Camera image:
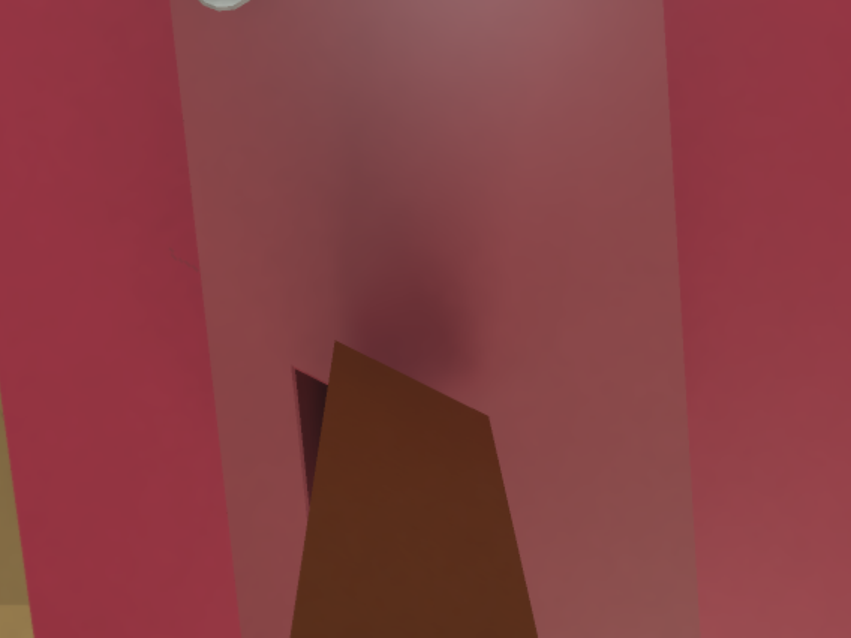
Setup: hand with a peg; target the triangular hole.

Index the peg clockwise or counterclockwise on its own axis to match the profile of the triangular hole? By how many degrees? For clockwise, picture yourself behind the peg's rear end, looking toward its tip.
Counterclockwise, 1 deg
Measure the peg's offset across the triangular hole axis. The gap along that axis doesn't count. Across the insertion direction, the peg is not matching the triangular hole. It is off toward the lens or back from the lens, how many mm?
Toward the lens, 6.2 mm.
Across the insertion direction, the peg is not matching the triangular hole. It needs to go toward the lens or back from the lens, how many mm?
Back from the lens, 6.2 mm.
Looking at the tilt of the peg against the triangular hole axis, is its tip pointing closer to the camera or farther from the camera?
Farther
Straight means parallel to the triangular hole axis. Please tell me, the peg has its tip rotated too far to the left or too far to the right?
Too far to the left.
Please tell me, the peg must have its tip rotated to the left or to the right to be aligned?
To the right.
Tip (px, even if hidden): [389, 419]
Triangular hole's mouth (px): [355, 455]
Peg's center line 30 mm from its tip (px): [389, 556]
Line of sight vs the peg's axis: 18 deg
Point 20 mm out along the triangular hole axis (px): [323, 564]
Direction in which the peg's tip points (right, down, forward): [0.05, -0.06, 1.00]
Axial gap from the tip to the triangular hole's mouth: 3.9 mm
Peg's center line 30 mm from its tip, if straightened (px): [345, 597]
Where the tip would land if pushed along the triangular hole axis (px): [394, 402]
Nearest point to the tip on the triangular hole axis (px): [350, 474]
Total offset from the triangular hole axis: 6.5 mm
